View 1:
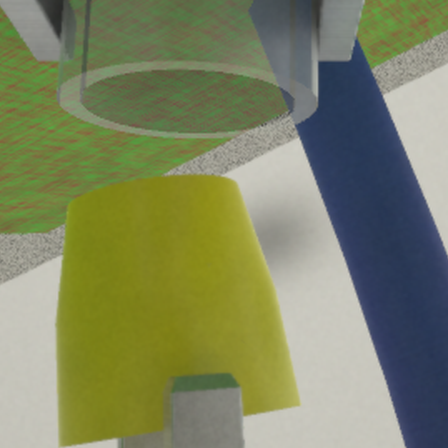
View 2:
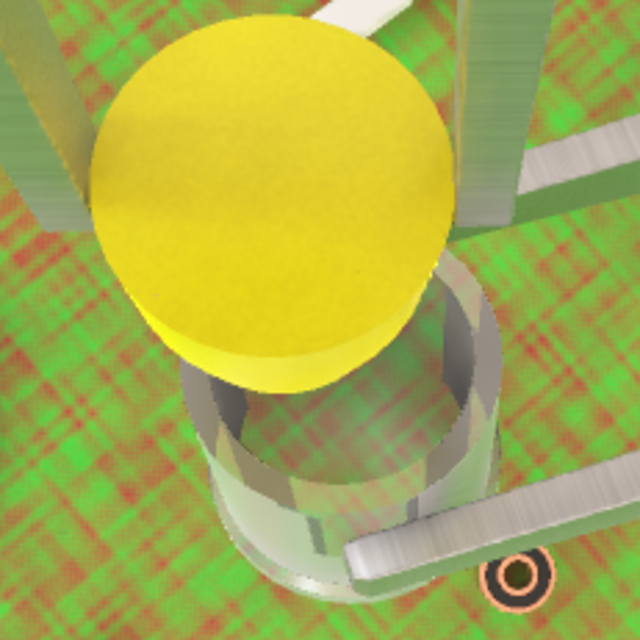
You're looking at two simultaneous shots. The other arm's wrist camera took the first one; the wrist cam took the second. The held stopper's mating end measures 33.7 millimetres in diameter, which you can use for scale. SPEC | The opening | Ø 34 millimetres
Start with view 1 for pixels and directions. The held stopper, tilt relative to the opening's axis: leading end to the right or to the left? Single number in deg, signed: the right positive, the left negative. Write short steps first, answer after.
Leading end at (154, 198)
20 mm back along its center line: (169, 325)
If it were straight, that would be at (148, 327)
The difference has a component of 20.9 px to the right
At about 6.6 px/mm, that's 20.9 / 6.6 = 3.2 mm
Its rear end leans asin(3.2 / 20) = 9° that way, so its leading end points to the left
Final answer: -9
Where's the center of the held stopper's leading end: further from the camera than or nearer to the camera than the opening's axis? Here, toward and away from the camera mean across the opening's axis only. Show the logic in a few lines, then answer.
View 1: leading end at (154, 198), opening at (188, 104)
View 2: leading end at (282, 283), opening at (341, 356)
Let g be the gap along the axis, d the offset away from view 1's camera, and s the offset to the right in view 1
s ≈ -5.0 mm
In view 1 it looks 15.1 mm out along the axis: 0.96 g + 0.29 d + 0.01 s = 15.1
In view 2 it looks -5.9 mm across the axis (right is positive): -1.0 d + 0.06 s = -5.9
Solving: g = 14.1 mm, d = 5.6 mm
Final answer: Further
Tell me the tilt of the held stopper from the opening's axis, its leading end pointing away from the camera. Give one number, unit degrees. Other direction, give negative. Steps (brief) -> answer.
If it were straight, the held stopper would be seen about 79° from end-on
It's seen about 77° from end-on
Its rear end leans 79 - 77 = 2° nearer to the camera, so its leading end points further from the camera
Final answer: 2
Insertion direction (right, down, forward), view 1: [0.00, -0.96, 0.29]
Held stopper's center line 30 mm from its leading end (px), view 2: (275, 196)
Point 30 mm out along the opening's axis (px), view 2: (327, 251)
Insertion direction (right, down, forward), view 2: [0.00, 0.42, 0.91]
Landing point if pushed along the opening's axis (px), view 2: (291, 330)
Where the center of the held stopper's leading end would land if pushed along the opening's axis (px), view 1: (157, 113)
